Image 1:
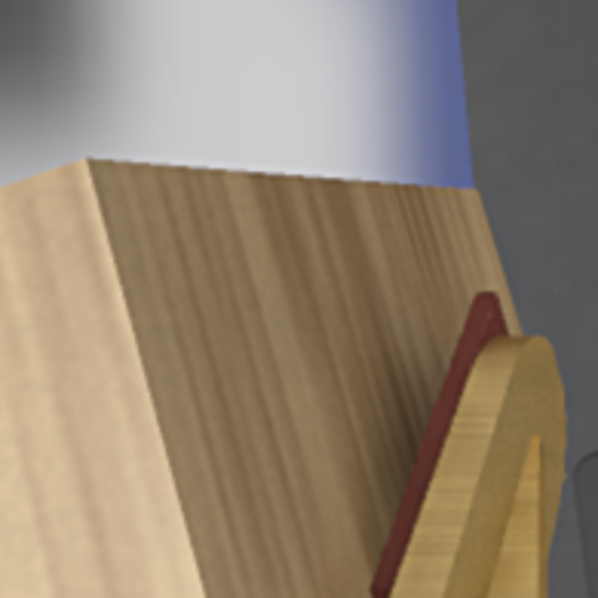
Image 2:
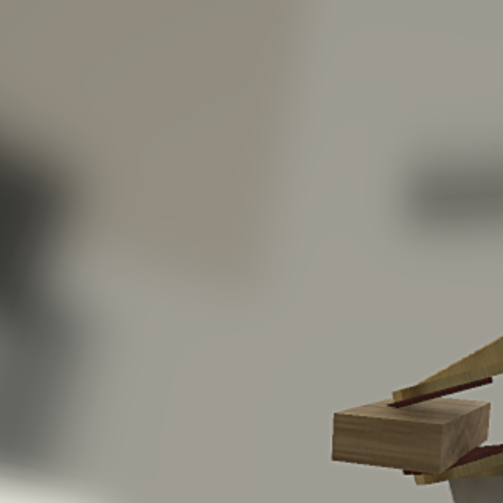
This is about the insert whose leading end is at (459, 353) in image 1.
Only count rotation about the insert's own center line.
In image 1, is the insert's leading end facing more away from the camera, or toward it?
away

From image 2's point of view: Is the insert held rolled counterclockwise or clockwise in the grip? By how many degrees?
clockwise, 19.3 deg

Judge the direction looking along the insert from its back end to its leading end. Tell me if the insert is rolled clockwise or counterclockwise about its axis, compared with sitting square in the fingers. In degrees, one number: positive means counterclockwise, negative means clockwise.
+19.3

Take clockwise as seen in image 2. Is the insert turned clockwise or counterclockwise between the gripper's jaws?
clockwise

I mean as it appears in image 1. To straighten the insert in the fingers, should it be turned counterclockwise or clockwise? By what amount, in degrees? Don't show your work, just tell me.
clockwise, 19.3 deg
